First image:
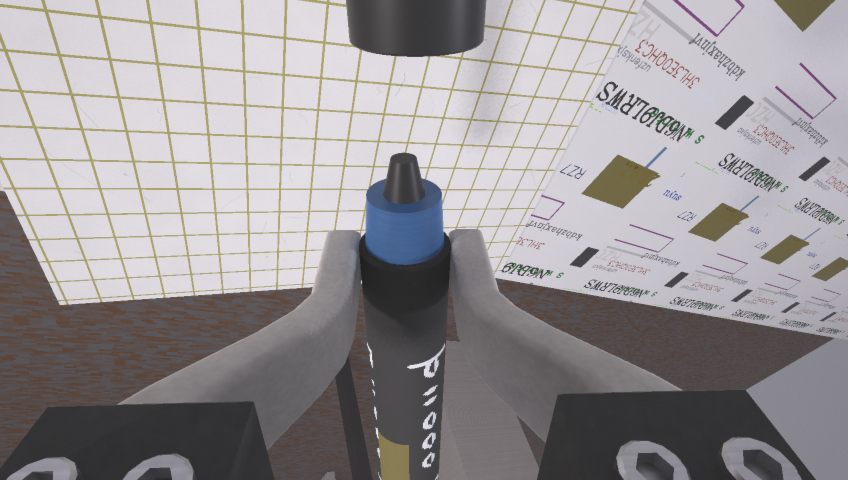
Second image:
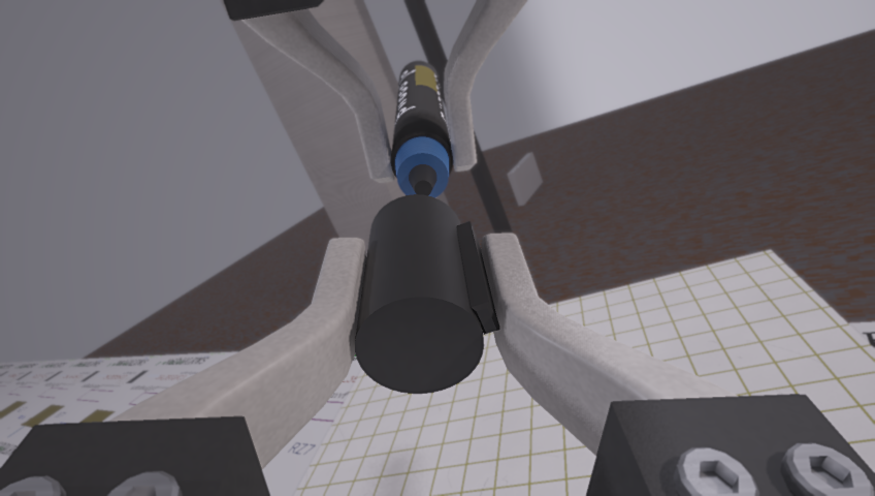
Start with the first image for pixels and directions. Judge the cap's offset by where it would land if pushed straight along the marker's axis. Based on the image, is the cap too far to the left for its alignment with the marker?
No
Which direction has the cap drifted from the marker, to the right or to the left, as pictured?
It has drifted to the right.
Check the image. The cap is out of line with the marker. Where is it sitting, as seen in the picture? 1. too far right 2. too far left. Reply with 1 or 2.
1
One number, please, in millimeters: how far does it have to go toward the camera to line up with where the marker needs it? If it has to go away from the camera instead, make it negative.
+2.2 mm
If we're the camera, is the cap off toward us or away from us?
away from us
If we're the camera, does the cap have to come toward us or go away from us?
toward us
